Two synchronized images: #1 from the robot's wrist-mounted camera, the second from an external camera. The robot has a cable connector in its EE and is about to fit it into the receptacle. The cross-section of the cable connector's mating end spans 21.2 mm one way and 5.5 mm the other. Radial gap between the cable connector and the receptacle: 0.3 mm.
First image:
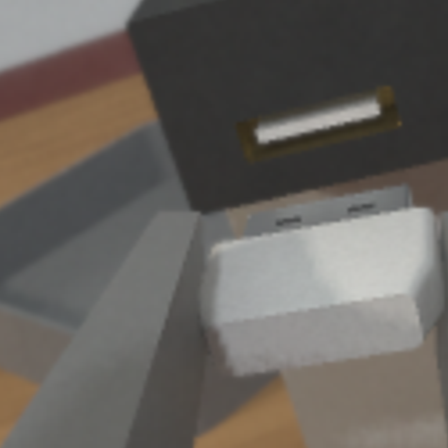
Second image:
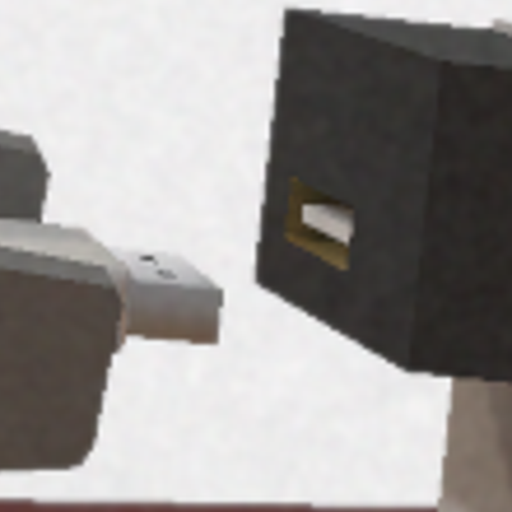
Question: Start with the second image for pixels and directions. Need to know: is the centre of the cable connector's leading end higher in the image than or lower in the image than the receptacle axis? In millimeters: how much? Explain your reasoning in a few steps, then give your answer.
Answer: Leading end at (199, 298), receptacle at (318, 223)
Gap along the axis ≈ 11.4 mm
Pushed straight in, it lands at (308, 309)
Its miss has a component of 86.6 px down in the image
Scale that way ≈ 10.22 px/mm
Offset = 86.6 / 10.22 = 8.5 mm
So: lower, 8.5 mm
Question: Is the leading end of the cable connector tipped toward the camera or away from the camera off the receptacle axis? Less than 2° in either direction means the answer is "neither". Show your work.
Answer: If it were straight, the cable connector would be seen about 74° from end-on
It's seen about 77° from end-on
Its rear end leans 77 - 74 = 3° away from the camera, so its leading end points toward the camera
So: toward
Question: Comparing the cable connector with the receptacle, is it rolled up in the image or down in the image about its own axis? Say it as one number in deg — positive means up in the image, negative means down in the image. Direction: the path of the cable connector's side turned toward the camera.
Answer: -1
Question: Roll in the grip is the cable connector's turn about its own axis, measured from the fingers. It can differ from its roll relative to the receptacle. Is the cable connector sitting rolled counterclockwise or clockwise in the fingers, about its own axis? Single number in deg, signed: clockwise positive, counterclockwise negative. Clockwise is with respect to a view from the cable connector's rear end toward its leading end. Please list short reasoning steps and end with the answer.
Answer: Across its leading end, its midline runs from (196, 326) to (202, 271)
Square in the fingers, that would run from (194, 324) to (203, 273)
So it's rolled about 14° counterclockwise
So: -14
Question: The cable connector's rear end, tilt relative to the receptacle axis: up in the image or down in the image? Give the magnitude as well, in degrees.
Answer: 0°
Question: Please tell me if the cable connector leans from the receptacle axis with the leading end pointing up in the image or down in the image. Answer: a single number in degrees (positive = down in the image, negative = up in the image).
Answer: 0
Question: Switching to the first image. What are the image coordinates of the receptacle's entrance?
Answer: (317, 125)
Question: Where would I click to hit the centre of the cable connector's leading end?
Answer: (332, 217)
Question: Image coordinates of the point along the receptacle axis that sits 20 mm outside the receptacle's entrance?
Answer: (311, 187)
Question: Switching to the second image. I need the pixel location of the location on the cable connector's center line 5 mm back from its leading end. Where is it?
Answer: (150, 294)
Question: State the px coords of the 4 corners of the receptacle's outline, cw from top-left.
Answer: (291, 177), (353, 207), (346, 271), (284, 238)
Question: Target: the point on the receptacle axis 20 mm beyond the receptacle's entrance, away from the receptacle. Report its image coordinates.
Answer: (125, 204)
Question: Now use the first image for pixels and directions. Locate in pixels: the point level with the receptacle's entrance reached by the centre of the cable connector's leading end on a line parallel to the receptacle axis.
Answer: (334, 181)
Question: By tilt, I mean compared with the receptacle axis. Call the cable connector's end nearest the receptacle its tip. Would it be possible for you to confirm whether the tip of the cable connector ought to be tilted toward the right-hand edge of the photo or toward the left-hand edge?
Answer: It ought to be tilted toward the left-hand edge.
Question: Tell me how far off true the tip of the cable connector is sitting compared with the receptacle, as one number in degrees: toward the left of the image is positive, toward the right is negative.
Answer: -3°
